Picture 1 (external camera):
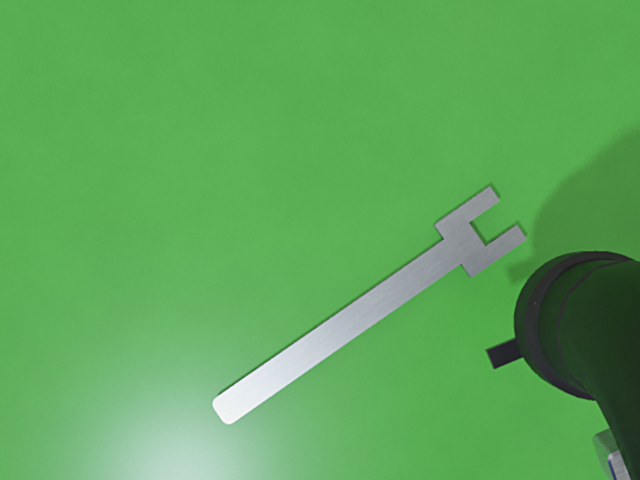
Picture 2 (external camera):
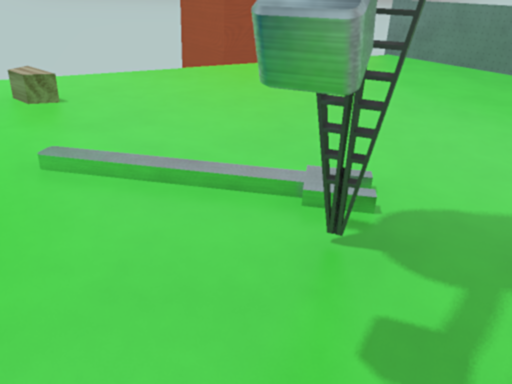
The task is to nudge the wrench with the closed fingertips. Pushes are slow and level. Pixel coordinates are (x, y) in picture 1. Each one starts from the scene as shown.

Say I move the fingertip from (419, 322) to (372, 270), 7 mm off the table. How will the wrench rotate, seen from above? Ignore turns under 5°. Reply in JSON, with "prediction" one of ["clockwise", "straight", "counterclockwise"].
{"prediction": "counterclockwise"}

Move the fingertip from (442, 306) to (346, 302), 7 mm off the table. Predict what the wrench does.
It slides along with almost no turn.

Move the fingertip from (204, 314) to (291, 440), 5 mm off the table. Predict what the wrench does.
It slides, and turns counterclockwise by about 20° (seen from above).

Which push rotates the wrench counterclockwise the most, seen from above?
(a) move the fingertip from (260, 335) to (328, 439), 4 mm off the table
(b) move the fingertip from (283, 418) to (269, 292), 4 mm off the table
(a)

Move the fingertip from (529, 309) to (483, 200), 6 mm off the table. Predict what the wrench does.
It slides, and turns counterclockwise by about 15° (seen from above).

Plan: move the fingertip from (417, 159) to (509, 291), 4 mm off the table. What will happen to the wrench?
It slides, and turns clockwise by about 25° (seen from above).

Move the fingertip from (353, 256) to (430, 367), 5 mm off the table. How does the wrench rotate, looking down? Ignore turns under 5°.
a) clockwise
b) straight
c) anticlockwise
a

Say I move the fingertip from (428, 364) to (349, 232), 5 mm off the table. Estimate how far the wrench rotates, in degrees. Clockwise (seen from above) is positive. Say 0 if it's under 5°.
-24
